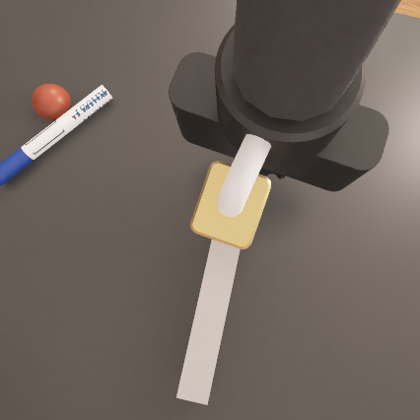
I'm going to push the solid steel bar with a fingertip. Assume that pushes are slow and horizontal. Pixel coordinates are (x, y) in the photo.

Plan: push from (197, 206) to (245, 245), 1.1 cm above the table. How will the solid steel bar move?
It slides, and turns clockwise by about 25° (seen from above).
